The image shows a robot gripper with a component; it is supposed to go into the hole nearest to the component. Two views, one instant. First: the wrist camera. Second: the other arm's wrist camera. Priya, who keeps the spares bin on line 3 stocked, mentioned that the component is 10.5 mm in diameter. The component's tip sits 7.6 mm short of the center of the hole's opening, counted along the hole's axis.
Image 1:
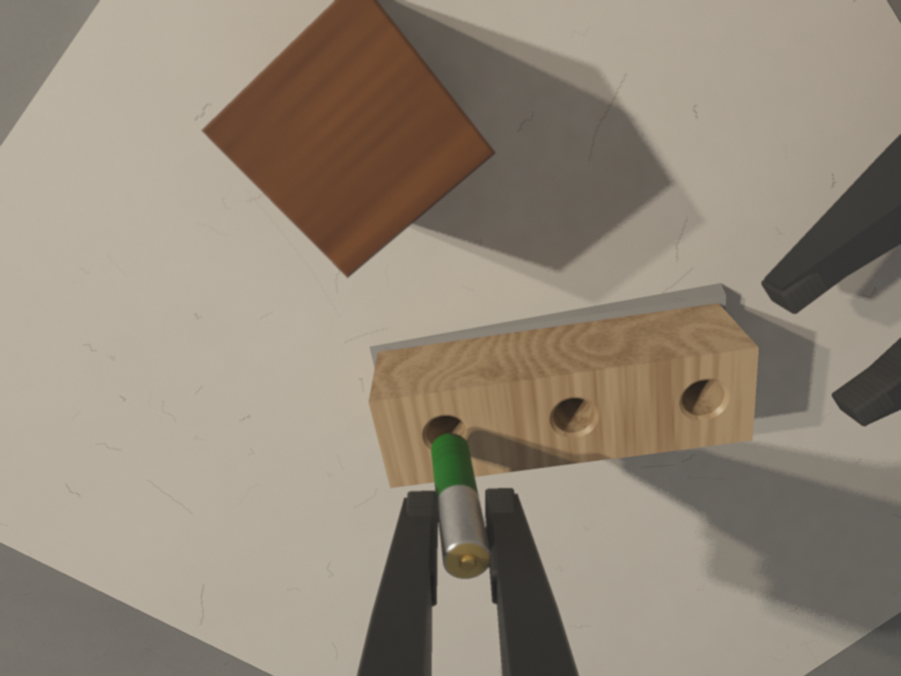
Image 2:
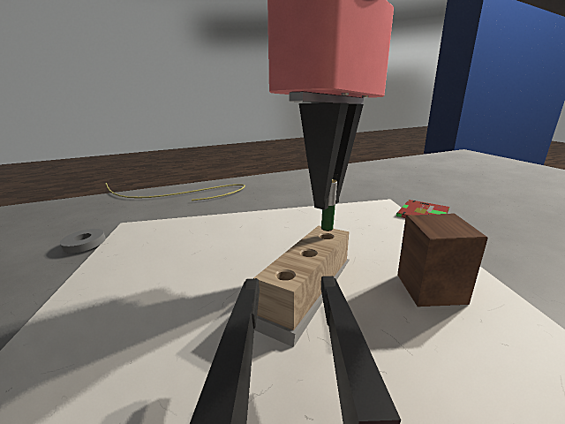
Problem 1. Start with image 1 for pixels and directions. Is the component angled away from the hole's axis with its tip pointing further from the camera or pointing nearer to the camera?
Further
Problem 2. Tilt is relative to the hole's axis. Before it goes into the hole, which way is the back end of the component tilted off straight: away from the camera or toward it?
The back end is tilted 4° toward the camera.
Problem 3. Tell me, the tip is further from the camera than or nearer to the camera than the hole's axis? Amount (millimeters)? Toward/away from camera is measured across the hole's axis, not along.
0.7 mm nearer
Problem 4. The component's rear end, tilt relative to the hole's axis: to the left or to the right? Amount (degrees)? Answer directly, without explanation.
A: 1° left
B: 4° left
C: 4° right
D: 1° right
C
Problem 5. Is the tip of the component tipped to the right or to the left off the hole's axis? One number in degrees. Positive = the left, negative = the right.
4
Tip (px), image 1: (449, 449)
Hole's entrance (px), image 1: (446, 434)
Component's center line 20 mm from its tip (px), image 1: (456, 493)
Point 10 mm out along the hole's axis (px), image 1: (446, 456)
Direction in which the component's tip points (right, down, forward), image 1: [-0.10, -0.39, 0.92]
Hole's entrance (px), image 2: (326, 236)
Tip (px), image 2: (327, 228)
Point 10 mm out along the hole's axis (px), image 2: (326, 225)
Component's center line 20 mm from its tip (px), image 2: (328, 207)
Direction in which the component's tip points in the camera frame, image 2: [-0.01, 0.90, 0.43]
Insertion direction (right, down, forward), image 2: [0.00, 0.94, 0.33]
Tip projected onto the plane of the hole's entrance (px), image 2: (326, 236)
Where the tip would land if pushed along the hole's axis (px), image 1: (449, 432)
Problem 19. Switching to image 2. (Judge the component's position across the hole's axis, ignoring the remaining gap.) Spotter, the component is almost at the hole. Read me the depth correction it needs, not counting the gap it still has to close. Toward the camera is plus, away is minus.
-1.1 mm
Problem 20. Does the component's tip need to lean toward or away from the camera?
It needs to lean toward the camera.
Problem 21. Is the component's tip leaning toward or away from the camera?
It's leaning away from the camera.
